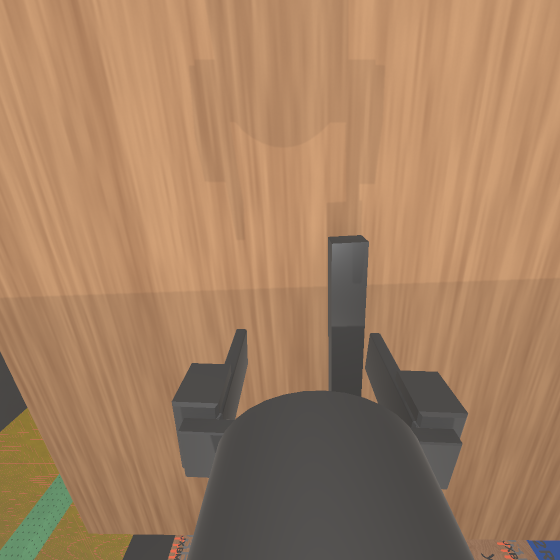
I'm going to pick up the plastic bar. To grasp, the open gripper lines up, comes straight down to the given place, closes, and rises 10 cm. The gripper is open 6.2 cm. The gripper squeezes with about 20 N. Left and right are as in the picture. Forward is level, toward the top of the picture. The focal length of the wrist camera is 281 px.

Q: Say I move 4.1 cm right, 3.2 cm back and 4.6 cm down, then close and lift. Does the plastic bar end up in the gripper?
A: Yes.

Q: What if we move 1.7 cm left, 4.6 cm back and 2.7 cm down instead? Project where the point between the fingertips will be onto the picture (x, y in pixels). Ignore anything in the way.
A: (276, 381)

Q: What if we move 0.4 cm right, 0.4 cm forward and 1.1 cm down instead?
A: (313, 329)

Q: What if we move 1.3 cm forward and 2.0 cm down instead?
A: (305, 307)

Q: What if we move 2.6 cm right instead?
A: (356, 349)

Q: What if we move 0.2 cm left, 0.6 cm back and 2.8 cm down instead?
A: (301, 330)
